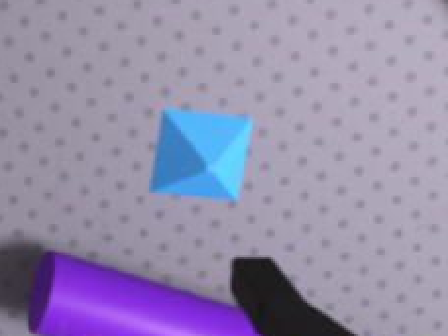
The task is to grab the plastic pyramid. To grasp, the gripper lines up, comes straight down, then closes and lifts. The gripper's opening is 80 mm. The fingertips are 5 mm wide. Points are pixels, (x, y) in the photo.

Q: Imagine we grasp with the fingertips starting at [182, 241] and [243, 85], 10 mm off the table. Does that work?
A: No
